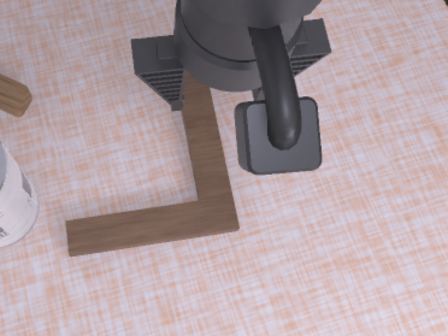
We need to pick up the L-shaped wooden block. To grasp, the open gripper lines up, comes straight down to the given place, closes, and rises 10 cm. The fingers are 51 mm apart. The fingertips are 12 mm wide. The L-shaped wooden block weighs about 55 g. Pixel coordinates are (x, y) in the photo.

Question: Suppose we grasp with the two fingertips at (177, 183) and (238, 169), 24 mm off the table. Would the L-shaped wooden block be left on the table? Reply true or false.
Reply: true
